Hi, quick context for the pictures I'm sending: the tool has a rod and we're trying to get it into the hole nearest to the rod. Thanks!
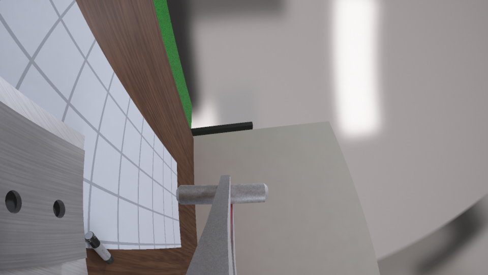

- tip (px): [177, 194]
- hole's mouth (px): [59, 208]
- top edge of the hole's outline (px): [58, 199]
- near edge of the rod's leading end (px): [176, 194]
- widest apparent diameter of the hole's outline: 19 px
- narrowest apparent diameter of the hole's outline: 12 px
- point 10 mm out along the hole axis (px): [69, 209]
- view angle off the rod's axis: 76°
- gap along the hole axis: 85.7 mm
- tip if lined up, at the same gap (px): [175, 208]
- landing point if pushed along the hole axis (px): [64, 198]
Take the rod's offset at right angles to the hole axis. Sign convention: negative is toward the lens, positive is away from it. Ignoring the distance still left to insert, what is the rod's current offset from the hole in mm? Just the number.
6.1
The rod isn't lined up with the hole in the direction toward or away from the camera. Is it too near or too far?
Too far
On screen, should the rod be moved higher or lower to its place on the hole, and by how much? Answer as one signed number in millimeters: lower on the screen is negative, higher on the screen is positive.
-7.1 mm
